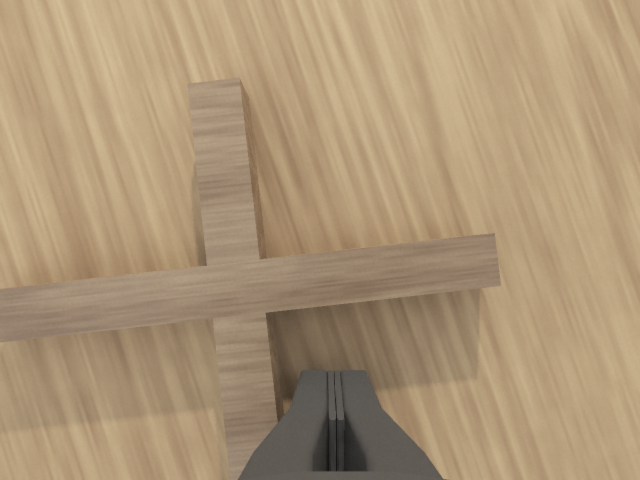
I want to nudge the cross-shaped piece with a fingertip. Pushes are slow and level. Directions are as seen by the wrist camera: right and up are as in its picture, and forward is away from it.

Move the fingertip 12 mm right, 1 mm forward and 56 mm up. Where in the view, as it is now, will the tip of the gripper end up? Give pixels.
[368, 232]

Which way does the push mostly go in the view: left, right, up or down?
up

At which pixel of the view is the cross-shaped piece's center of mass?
[241, 286]

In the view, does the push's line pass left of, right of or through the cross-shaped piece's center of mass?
Right of it

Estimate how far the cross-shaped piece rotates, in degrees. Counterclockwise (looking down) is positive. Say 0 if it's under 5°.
22
